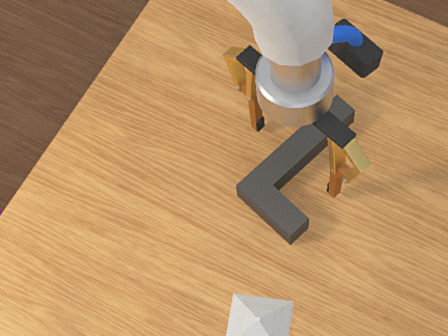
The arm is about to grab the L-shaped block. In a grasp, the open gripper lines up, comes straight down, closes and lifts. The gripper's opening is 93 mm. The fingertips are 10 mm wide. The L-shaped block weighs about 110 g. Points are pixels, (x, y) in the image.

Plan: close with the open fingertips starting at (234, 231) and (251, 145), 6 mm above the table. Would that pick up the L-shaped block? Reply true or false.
false
